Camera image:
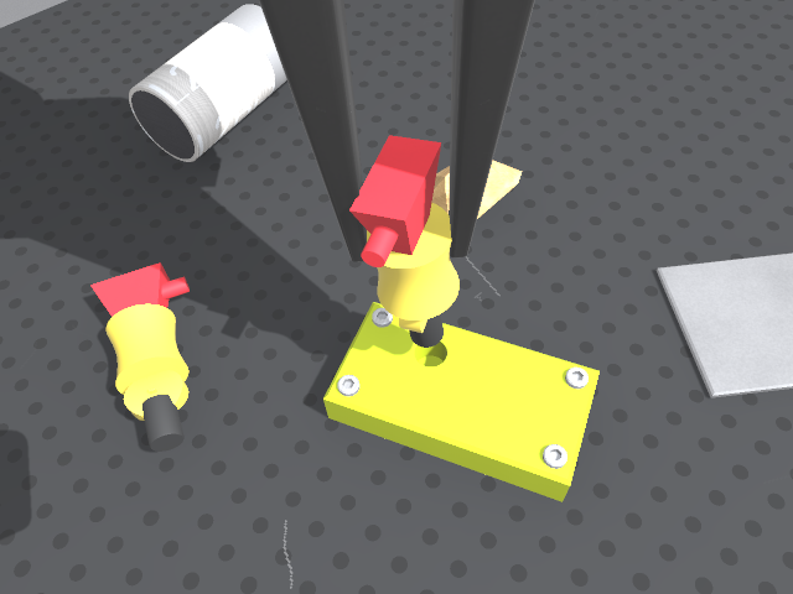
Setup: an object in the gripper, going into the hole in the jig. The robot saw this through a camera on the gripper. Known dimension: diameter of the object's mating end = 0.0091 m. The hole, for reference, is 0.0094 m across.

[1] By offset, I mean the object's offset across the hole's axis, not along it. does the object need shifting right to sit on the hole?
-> yes

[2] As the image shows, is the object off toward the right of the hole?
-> No

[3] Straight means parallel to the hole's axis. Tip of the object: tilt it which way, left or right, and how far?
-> 5.6° to the left

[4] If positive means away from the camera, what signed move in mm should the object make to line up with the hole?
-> +1.5 mm
